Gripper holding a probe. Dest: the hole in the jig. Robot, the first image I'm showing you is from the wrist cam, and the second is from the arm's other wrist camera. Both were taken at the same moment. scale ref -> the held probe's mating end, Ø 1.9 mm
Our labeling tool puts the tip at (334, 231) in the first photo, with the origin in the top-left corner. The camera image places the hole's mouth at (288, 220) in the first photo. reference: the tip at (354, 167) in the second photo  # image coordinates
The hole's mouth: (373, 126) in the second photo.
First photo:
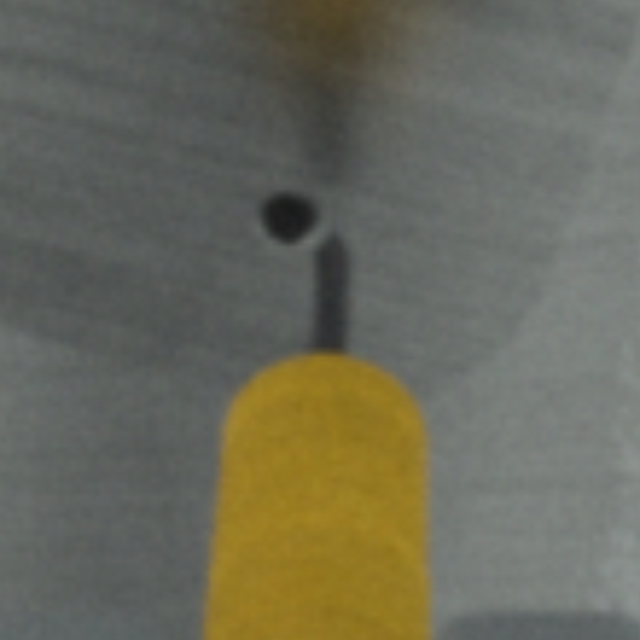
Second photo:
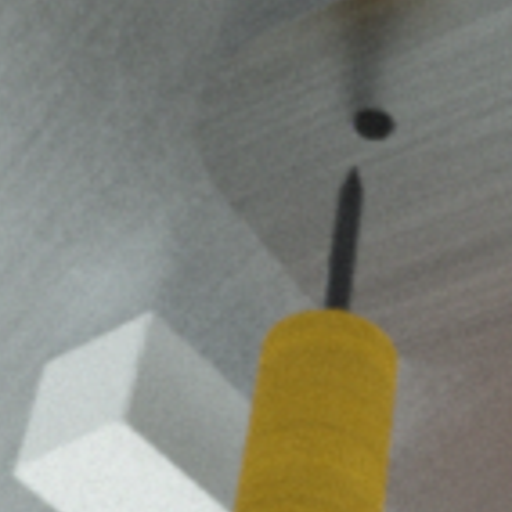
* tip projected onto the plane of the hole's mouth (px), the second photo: (356, 148)
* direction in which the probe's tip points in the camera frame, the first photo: [0.02, -0.48, 0.88]

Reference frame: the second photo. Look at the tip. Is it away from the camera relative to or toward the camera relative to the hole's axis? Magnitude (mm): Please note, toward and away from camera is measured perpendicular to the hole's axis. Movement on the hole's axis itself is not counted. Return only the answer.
2 mm away

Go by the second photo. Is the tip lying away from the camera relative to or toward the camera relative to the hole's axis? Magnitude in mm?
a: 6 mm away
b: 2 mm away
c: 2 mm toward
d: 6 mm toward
b
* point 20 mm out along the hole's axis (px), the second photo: (349, 322)
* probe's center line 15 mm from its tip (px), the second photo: (335, 313)
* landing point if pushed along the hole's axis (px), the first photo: (335, 211)
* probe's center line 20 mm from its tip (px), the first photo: (324, 453)
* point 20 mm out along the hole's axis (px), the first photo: (271, 436)
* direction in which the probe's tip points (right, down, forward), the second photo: [0.14, -0.79, 0.59]

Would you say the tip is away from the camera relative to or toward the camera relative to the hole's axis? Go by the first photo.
toward
